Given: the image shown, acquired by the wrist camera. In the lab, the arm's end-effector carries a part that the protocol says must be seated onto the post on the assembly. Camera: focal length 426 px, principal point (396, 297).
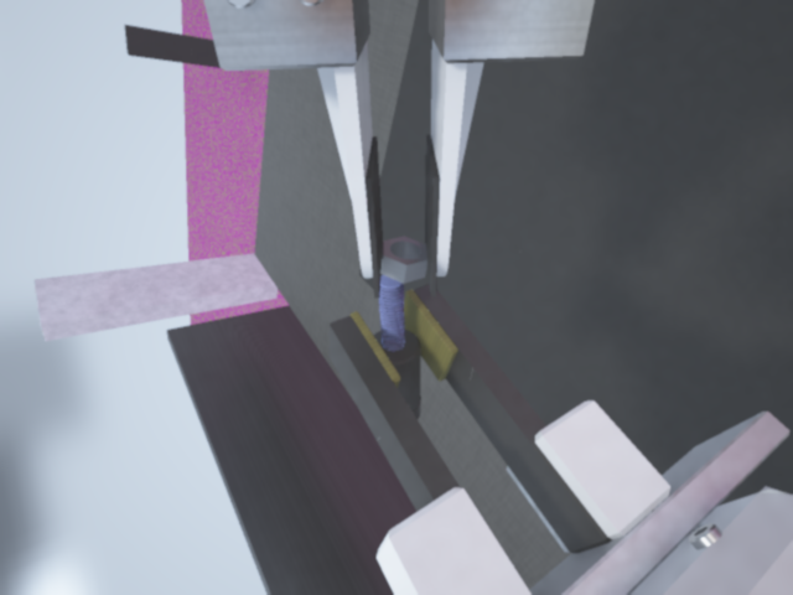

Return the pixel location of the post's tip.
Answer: (390, 279)
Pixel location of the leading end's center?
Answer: (402, 269)
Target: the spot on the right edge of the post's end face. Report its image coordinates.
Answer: (403, 279)
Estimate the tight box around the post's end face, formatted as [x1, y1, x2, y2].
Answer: [378, 272, 403, 287]
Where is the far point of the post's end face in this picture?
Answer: (390, 272)
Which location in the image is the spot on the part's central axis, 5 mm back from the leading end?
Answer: (405, 250)
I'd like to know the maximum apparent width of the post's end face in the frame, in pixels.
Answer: 25
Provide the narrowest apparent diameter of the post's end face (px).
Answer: 14
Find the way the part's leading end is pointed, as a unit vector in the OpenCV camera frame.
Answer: [-0.13, 0.76, 0.64]
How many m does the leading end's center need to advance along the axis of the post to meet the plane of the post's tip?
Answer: 0.0030 m
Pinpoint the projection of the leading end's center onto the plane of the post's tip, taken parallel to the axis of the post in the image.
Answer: (402, 280)
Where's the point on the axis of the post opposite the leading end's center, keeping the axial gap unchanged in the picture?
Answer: (390, 268)
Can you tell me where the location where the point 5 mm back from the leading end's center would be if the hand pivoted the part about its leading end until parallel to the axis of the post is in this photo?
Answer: (401, 249)
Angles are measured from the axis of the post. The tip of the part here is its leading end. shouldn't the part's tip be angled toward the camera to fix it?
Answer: yes
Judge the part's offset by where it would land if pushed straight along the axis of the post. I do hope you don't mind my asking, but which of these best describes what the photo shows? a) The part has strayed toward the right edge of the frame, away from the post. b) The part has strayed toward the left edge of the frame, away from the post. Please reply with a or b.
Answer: a
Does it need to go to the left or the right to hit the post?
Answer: left
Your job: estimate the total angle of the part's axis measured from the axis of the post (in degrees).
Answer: 9.7
